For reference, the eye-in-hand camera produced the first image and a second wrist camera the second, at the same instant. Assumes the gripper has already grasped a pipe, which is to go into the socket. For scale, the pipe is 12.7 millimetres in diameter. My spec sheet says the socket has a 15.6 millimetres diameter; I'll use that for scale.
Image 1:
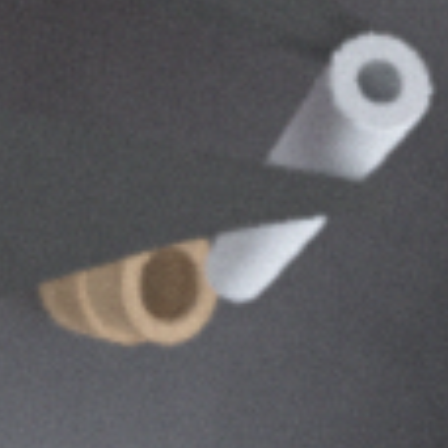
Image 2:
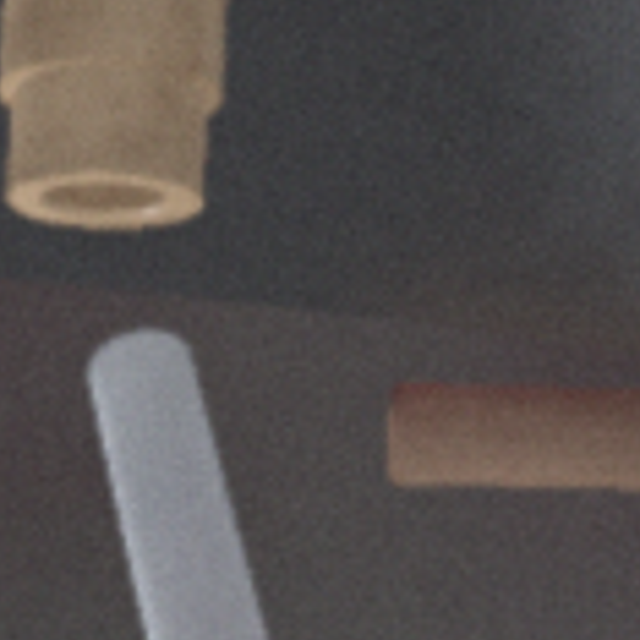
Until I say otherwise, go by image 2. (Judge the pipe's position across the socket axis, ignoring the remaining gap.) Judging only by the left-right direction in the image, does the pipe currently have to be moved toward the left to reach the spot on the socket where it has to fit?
Yes
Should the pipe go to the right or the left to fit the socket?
It should go to the left.
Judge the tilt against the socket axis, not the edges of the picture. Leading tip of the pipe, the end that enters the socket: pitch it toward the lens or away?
Toward the lens
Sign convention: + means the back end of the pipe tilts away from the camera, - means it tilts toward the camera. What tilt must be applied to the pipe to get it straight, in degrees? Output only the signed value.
+32
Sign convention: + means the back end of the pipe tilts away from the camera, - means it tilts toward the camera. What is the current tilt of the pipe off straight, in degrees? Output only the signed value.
-32
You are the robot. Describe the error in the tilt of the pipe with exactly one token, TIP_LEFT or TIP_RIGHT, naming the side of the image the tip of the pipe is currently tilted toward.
TIP_LEFT
